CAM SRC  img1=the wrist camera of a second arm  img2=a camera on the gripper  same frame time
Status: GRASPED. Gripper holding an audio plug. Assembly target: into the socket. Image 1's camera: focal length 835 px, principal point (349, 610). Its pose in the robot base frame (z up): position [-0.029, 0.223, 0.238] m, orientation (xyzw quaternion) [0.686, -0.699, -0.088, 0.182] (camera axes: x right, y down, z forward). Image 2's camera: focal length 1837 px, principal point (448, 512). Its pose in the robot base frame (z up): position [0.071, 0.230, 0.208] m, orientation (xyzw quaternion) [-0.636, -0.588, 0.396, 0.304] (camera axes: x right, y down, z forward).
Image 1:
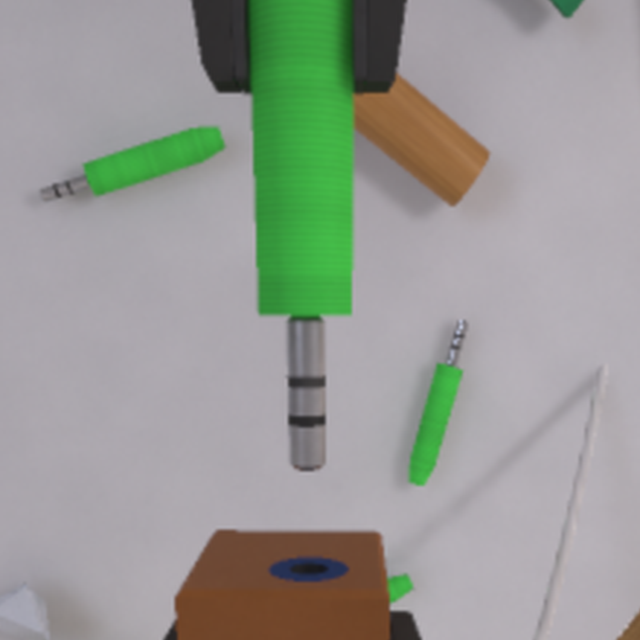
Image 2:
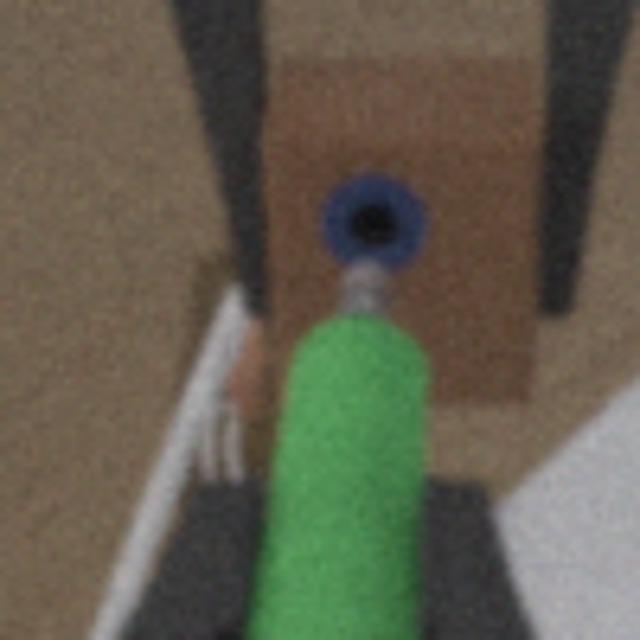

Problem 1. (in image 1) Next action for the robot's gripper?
It's lined up and straight, so slide it straight in.
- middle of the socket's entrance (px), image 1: (308, 569)
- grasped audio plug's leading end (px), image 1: (307, 468)
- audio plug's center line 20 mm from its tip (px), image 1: (304, 242)
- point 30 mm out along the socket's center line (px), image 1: (304, 245)
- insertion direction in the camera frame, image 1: [0.00, 0.94, 0.35]
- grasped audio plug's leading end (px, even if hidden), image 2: (368, 283)
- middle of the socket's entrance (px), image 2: (373, 224)
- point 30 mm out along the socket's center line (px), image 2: (355, 422)
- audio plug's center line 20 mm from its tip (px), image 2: (355, 424)
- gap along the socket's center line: 10 mm
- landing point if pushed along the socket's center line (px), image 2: (373, 224)
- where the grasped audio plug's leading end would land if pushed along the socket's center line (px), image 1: (308, 569)
